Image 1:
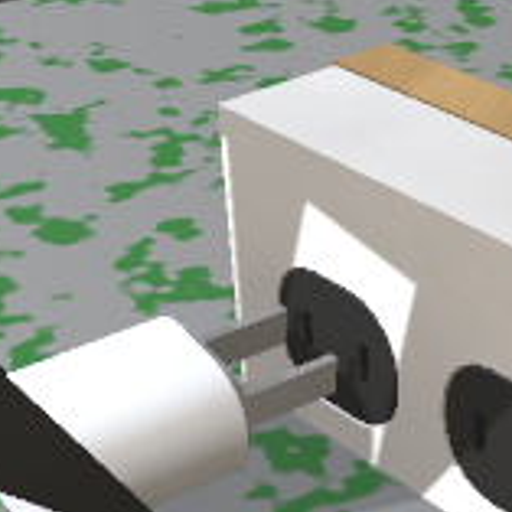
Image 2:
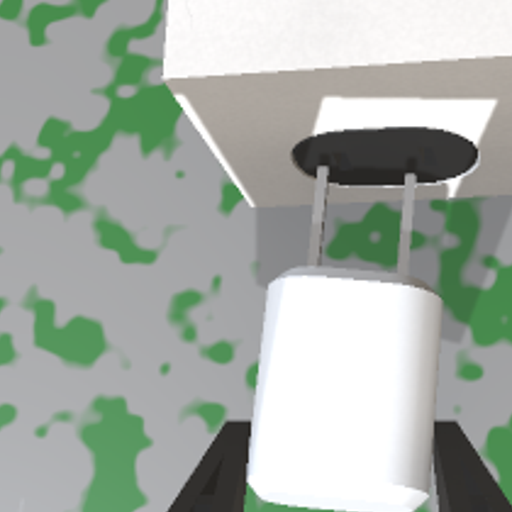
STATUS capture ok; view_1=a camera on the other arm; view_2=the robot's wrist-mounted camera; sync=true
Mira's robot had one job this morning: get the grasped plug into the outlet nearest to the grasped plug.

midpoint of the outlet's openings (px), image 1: (335, 347)
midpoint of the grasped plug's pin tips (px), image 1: (309, 347)
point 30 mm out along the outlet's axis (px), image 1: (160, 427)
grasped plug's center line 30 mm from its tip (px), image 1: (124, 422)
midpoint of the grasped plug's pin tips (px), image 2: (366, 175)
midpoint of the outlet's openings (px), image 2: (385, 158)
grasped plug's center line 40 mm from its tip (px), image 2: (341, 448)
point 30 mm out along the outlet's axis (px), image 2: (382, 357)
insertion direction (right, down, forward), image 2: [0.02, -0.93, 0.37]
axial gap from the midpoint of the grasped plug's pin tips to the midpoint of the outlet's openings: 3 mm
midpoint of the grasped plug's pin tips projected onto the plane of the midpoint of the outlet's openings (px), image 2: (366, 159)
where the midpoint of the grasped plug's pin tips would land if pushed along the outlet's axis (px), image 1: (323, 340)

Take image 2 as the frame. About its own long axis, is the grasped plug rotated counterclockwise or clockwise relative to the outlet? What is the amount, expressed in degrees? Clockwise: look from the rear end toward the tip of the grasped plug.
clockwise, 11 degrees

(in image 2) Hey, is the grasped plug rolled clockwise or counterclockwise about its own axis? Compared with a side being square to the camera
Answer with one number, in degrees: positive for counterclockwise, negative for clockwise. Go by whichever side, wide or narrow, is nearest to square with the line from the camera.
1

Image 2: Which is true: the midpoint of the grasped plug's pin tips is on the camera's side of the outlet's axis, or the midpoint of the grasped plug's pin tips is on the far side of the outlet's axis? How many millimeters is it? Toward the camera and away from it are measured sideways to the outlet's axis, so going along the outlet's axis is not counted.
0 mm

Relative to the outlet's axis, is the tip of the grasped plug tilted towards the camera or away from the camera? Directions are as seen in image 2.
towards

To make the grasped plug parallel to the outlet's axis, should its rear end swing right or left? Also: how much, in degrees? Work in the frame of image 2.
right, 4 degrees

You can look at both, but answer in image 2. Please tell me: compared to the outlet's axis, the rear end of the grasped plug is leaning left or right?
left
